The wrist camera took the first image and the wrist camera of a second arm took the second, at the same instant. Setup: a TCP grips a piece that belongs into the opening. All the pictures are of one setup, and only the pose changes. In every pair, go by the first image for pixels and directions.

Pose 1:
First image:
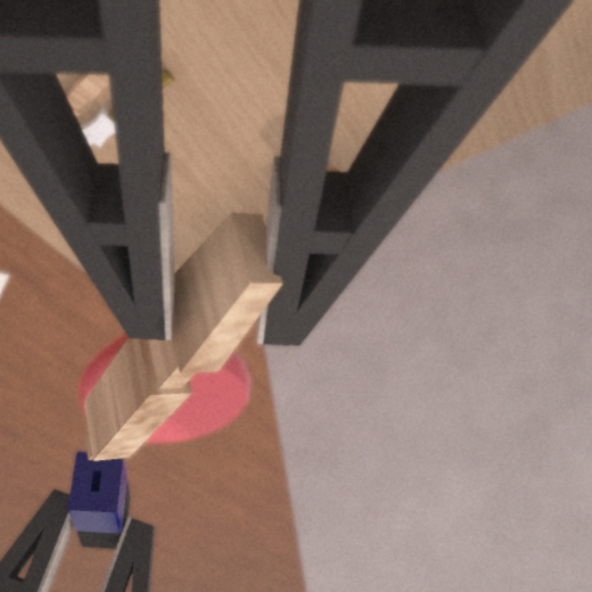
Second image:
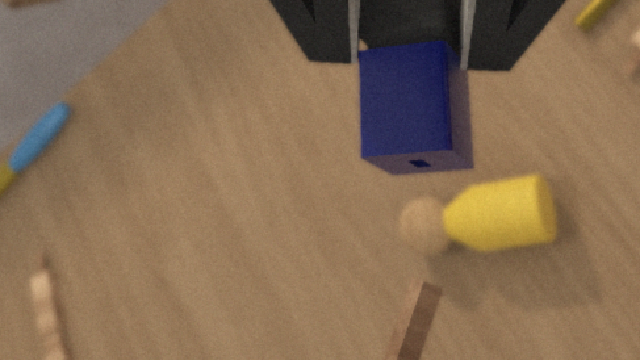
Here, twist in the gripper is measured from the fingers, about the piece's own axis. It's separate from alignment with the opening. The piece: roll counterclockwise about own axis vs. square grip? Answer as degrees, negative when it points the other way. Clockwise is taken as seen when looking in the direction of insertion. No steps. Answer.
16
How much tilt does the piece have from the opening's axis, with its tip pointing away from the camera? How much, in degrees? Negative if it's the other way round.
12
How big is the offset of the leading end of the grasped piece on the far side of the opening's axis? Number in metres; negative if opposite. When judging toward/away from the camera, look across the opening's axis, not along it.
0.0011

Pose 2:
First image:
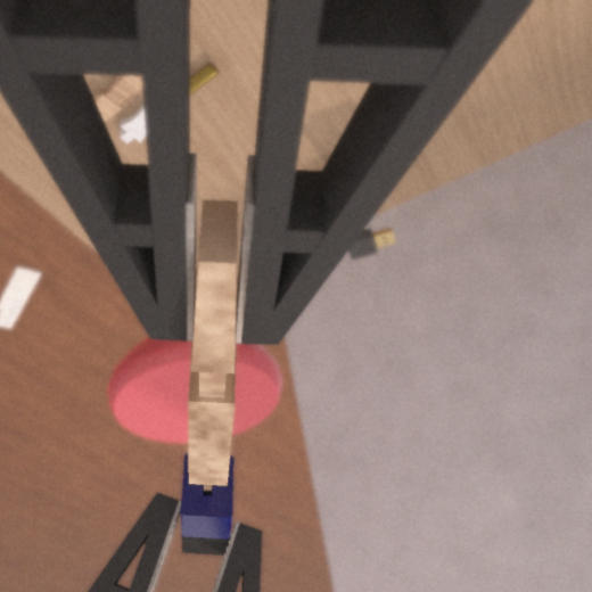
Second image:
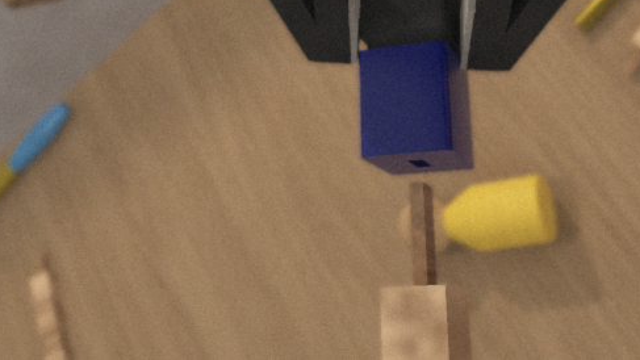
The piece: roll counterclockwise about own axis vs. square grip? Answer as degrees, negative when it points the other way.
0
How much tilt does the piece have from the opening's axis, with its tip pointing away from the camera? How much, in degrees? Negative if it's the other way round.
0
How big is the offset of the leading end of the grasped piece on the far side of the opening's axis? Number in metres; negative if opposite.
0.0000

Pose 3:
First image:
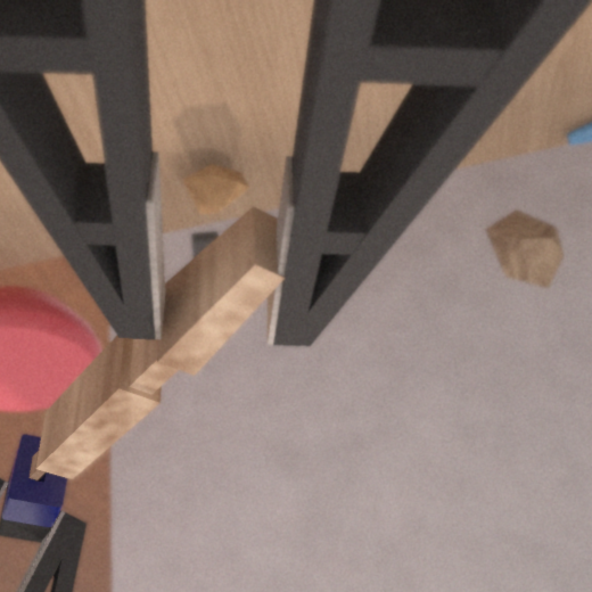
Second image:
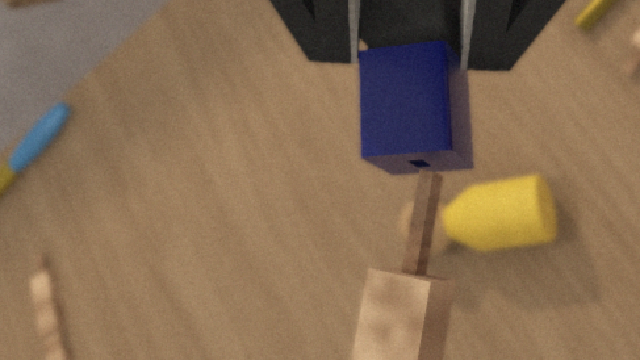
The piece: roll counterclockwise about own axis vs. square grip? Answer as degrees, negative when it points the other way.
2
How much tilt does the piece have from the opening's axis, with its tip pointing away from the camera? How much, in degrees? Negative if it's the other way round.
-6
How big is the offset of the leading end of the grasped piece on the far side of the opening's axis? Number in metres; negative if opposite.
-0.0007

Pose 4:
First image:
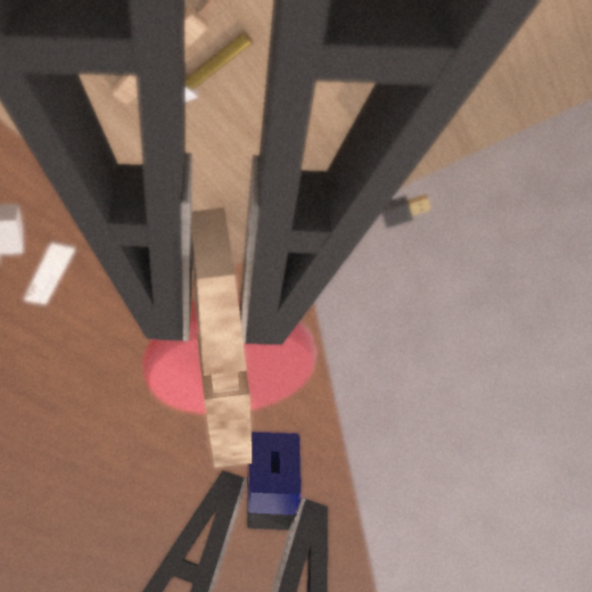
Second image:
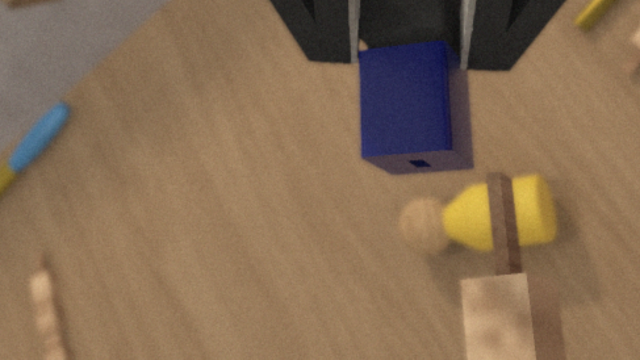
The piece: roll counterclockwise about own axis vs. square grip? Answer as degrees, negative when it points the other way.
9
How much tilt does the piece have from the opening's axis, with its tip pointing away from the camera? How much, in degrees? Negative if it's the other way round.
3
